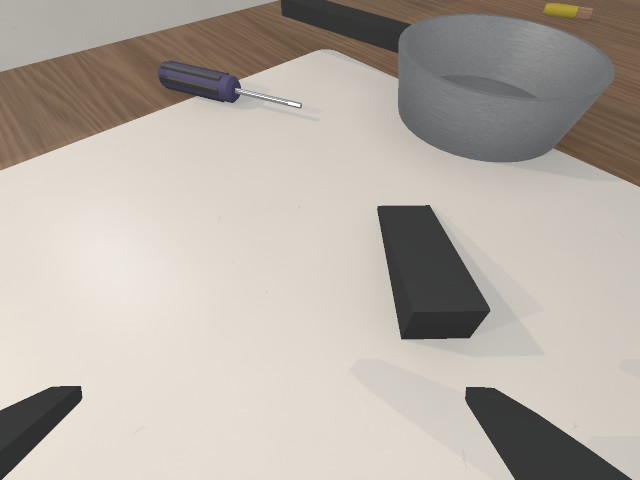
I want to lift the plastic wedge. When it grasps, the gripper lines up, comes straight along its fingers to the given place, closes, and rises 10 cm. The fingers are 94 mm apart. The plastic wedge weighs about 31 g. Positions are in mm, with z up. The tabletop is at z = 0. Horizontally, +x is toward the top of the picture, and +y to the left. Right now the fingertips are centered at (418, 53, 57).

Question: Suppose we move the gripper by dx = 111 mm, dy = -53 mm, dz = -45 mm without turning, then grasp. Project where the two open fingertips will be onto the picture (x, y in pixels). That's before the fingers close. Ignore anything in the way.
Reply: (309, 206) and (481, 207)

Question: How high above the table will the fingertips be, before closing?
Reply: 11 mm

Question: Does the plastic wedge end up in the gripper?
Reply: No

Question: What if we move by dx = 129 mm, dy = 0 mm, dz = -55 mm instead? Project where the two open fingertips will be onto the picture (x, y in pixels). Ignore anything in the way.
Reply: (221, 197) and (378, 198)

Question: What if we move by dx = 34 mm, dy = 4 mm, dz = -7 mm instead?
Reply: (126, 287) and (418, 289)
